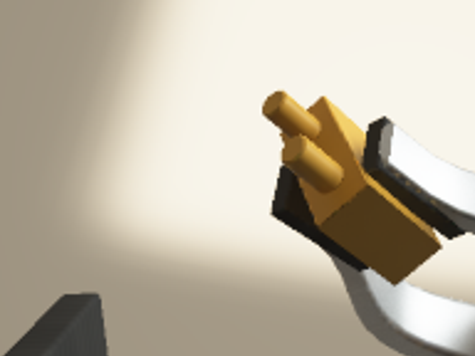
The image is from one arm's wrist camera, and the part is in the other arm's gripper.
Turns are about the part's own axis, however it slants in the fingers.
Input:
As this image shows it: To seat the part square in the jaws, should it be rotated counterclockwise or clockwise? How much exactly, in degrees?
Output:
30° clockwise
